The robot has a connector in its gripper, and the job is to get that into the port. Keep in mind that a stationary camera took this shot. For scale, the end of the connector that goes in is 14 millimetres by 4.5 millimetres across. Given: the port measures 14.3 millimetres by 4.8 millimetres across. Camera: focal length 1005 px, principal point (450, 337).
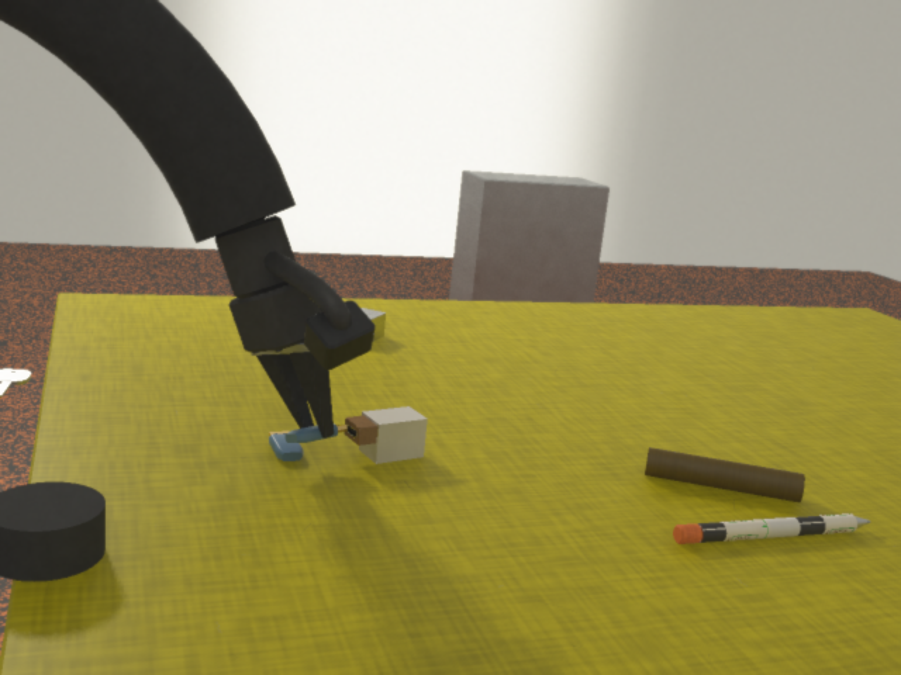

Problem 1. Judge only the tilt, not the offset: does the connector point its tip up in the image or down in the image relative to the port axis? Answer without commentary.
up
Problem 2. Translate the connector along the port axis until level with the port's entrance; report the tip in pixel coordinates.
(351, 426)
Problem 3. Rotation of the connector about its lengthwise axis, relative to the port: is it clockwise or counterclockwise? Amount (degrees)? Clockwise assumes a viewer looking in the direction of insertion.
Hard to tell from this view: somewhere between 15 deg counterclockwise and 47 deg counterclockwise. A closer look or another angle would help.
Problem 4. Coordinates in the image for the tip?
(341, 427)
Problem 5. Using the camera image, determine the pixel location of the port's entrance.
(351, 431)
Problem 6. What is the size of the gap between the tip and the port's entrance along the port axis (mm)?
7.4
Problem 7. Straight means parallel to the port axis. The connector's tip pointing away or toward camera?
away
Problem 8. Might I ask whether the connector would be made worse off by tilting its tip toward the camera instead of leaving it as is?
No
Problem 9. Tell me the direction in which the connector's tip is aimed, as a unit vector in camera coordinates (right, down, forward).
[0.72, -0.11, 0.68]
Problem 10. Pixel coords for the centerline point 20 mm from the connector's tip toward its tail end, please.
(317, 432)
